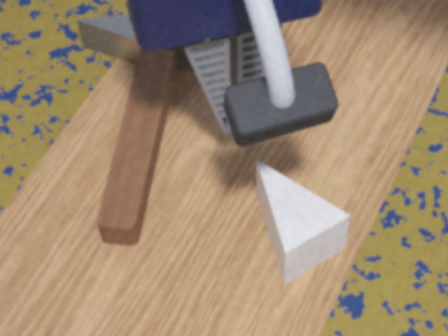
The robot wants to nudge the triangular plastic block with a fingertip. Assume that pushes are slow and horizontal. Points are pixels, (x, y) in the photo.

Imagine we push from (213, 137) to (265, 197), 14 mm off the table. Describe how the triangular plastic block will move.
It slides along with almost no turn.
